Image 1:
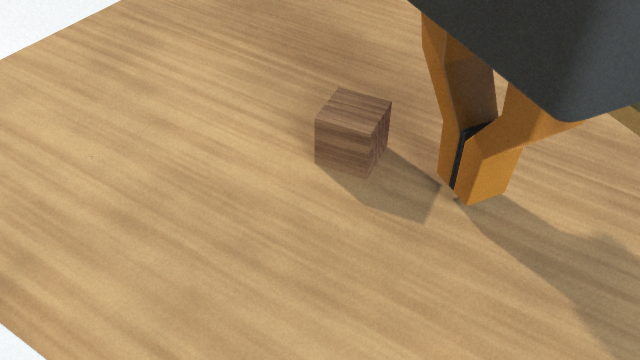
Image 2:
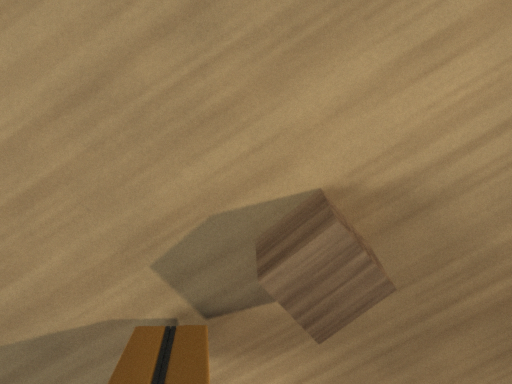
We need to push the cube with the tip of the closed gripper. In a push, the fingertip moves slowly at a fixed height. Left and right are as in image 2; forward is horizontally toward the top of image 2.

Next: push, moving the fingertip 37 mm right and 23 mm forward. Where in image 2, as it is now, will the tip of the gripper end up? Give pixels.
[309, 277]

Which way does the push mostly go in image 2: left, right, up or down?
right

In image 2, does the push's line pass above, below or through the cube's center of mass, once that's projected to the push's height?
Below it

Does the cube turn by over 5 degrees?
Yes
